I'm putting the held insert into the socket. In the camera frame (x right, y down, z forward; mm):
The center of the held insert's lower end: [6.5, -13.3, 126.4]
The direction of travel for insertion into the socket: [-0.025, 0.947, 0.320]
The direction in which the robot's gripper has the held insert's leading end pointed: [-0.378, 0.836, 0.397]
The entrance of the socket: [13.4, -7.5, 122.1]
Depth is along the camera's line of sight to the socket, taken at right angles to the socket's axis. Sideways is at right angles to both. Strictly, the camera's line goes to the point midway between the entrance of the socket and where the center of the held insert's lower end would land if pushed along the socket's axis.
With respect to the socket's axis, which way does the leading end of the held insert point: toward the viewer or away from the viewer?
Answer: Away
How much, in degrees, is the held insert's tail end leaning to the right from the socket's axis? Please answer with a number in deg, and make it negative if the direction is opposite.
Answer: 21
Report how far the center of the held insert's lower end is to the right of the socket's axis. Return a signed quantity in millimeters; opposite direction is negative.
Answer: -7.5
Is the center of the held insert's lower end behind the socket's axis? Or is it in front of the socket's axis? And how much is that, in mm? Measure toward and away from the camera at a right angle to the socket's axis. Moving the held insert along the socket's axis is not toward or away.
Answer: Behind, 5.2 mm
